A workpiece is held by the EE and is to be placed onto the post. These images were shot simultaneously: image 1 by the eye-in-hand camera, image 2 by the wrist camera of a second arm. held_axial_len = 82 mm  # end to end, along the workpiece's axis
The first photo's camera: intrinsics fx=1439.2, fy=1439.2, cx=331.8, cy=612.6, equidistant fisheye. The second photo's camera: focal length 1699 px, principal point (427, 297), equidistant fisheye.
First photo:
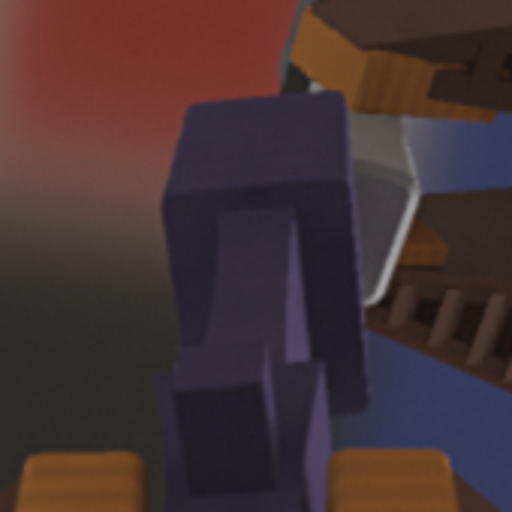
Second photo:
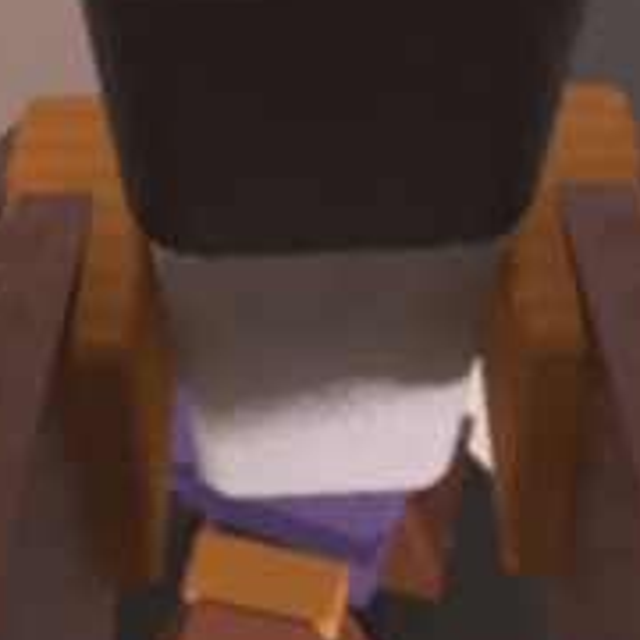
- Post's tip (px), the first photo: (359, 238)
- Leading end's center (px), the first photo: (276, 200)
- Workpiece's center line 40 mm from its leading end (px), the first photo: (259, 425)
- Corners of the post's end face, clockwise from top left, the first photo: (347, 169), (414, 188), (371, 305), (306, 288)
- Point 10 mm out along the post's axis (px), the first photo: (367, 286)
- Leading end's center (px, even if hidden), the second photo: (285, 298)
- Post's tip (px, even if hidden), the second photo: (323, 428)
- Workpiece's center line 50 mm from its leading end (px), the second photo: (293, 487)
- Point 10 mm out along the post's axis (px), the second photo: (322, 475)
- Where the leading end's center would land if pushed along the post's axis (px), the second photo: (285, 294)
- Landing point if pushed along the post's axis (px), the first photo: (276, 198)

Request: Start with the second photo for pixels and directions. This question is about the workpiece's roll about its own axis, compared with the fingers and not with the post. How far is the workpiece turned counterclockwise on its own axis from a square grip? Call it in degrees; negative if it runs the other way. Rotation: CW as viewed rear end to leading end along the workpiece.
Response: +7

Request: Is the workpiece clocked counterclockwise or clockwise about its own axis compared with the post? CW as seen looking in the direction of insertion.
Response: Counterclockwise

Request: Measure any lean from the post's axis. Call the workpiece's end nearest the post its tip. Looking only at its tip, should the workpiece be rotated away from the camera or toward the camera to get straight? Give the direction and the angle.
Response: Away from the camera, 3°

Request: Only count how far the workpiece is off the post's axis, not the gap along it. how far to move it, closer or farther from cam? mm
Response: closer, 8.5 mm

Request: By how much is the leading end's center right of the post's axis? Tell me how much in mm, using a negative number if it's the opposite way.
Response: -2.1

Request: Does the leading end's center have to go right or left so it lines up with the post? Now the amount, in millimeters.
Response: Right, 2.1 mm

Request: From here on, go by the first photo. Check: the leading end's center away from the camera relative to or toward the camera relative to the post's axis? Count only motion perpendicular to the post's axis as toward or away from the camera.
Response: Toward

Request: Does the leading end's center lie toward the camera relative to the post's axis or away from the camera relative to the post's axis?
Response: Toward

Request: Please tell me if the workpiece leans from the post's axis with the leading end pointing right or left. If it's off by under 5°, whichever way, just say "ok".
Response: ok

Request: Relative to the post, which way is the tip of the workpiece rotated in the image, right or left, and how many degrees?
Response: Right, 2 degrees
